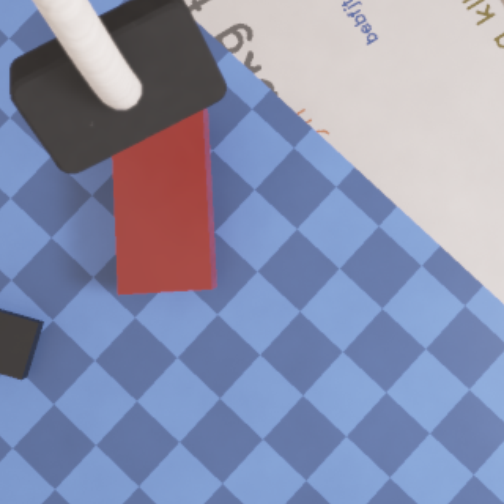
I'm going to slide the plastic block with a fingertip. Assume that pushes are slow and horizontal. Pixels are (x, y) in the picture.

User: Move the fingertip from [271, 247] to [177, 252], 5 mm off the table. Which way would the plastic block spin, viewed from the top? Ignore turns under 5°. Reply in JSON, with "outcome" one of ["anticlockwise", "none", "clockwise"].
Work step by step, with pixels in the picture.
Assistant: In the picture, it goes mostly left.
The center of mass is at [164, 199]. Projected to the push's height, it's at [168, 200].
The push's line passes below the center of mass.
Pushing left, below the center of mass, turns it clockwise.
Answer: {"outcome": "clockwise"}
